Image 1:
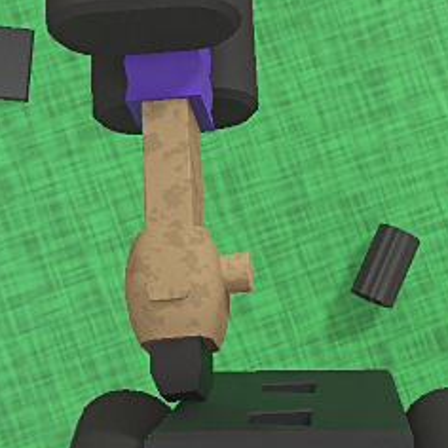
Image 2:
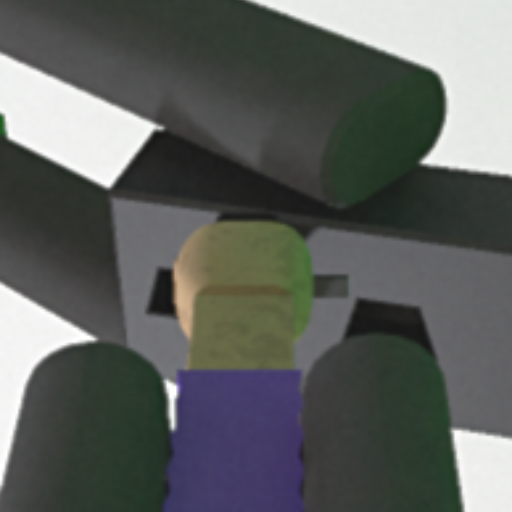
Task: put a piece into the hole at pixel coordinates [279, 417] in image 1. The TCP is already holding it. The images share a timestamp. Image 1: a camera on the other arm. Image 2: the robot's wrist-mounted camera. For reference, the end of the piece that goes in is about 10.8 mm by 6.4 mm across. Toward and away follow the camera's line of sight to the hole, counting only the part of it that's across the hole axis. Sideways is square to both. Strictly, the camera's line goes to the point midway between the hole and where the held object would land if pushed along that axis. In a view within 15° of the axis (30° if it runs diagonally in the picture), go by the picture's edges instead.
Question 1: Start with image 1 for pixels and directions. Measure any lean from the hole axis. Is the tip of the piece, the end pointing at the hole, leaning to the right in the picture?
Yes

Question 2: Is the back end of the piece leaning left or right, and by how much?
Left, 2°

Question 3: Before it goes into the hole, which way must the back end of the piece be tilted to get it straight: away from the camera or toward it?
The back end must be tilted 18° toward the camera.

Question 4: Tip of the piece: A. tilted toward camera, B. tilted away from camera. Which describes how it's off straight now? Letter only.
A

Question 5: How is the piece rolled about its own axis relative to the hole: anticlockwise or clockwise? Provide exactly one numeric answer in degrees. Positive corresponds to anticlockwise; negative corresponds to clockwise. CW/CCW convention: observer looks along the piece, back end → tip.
-2

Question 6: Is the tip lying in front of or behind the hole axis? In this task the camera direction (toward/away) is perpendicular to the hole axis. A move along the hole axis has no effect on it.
behind

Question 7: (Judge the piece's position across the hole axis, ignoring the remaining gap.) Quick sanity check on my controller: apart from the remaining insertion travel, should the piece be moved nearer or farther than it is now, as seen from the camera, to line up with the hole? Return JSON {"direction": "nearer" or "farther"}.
{"direction": "nearer"}
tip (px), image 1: (182, 397)
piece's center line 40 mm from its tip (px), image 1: (170, 93)
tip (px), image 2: (247, 229)
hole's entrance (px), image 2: (189, 296)
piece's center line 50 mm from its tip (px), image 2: (236, 494)
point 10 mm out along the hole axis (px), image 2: (160, 343)
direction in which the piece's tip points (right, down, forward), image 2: [-0.03, -0.44, 0.90]
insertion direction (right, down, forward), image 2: [0.27, -0.49, 0.83]
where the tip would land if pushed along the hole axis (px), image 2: (250, 224)
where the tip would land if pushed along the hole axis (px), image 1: (182, 406)

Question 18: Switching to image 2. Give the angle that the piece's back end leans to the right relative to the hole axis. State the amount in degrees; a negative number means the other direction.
14

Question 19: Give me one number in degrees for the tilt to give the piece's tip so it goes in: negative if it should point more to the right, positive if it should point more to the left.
-14°
